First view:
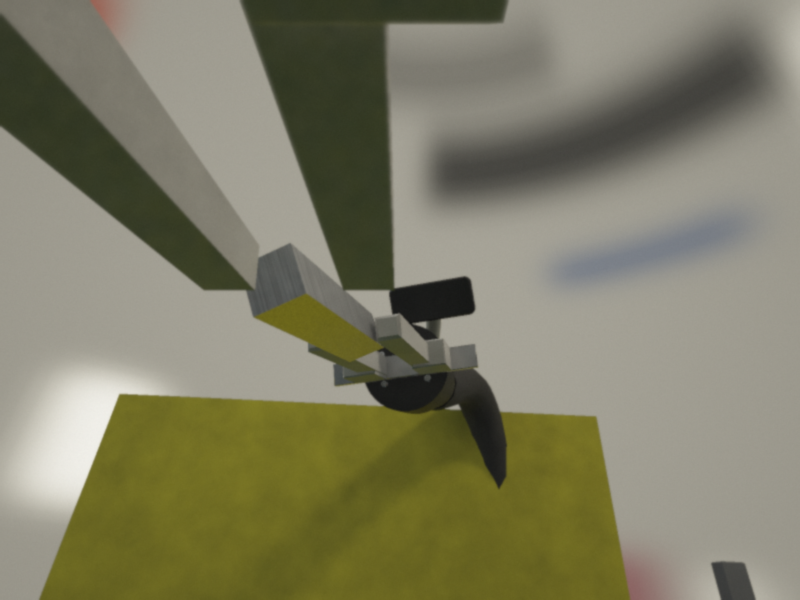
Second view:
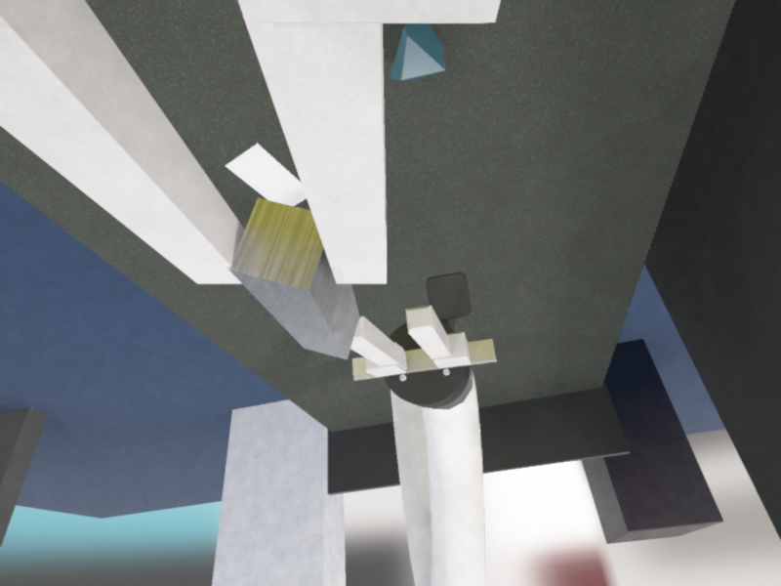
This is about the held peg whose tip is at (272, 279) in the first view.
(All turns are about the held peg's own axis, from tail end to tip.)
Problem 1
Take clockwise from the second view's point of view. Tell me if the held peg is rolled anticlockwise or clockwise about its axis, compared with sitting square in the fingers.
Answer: Clockwise
